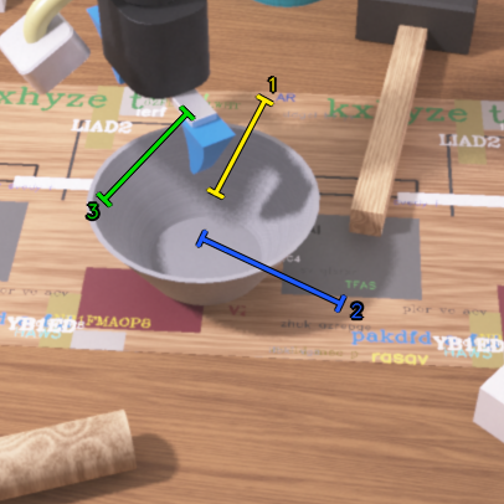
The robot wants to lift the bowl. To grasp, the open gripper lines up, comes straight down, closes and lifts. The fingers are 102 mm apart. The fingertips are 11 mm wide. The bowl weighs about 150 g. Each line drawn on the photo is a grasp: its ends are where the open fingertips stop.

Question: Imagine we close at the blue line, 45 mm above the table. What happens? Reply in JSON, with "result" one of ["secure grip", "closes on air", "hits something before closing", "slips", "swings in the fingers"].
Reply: {"result": "swings in the fingers"}
